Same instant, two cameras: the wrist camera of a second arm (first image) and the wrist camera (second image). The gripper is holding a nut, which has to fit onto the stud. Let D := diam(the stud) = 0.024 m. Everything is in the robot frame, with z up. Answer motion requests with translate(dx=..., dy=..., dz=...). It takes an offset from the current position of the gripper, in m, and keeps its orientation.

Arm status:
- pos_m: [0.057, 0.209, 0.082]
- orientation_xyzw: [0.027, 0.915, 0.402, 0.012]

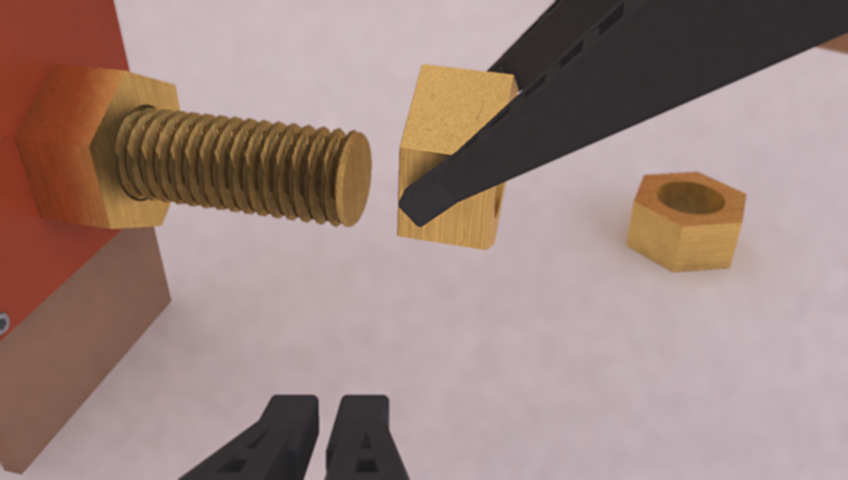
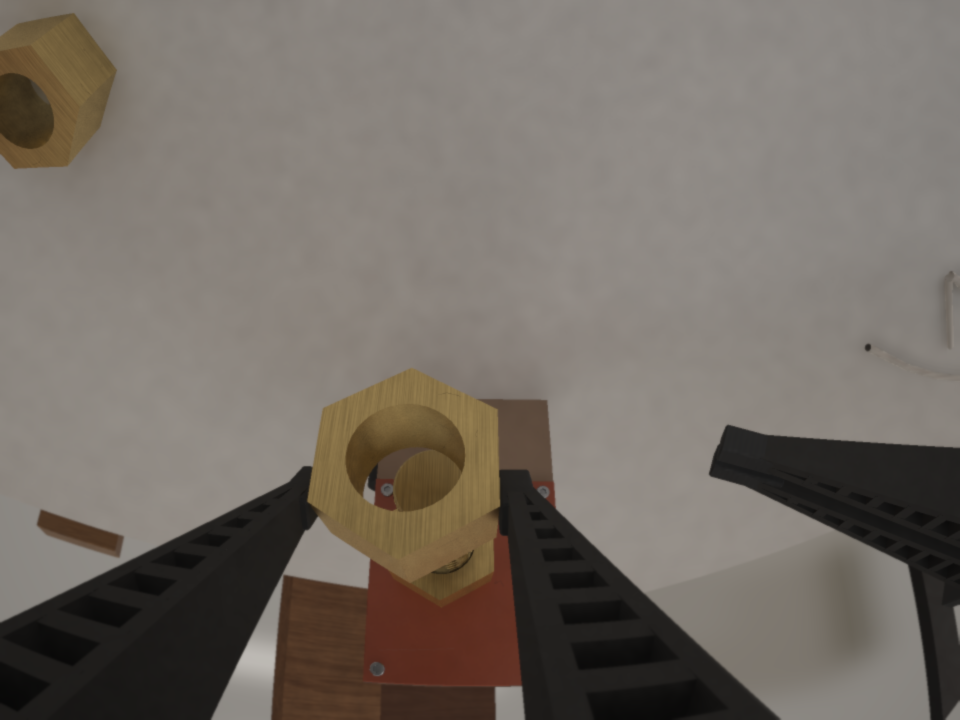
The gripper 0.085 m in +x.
translate(dx=0.085, dy=0.000, dz=0.000)
